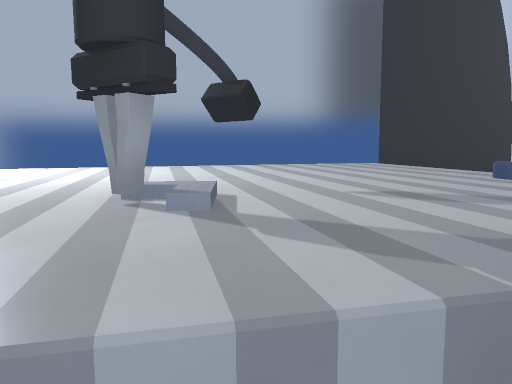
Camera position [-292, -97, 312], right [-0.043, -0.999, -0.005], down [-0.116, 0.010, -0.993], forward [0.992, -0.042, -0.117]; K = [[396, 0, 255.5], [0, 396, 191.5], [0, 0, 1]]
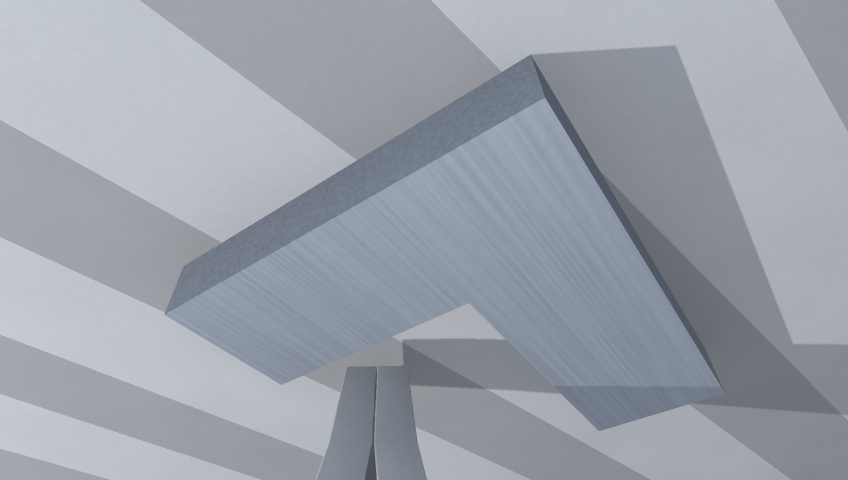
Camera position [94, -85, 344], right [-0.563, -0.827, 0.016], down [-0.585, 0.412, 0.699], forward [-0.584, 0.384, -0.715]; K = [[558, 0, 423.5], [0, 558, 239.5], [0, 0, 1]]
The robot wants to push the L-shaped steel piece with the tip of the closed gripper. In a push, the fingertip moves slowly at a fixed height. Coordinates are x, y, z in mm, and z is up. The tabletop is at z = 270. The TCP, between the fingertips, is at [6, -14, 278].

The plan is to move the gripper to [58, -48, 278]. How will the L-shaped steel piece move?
It slides, and turns clockwise by about 50° (seen from above).

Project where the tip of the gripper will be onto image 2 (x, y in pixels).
[347, 168]

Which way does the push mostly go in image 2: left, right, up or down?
up

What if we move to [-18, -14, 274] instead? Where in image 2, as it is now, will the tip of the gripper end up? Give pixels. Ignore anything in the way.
[436, 417]
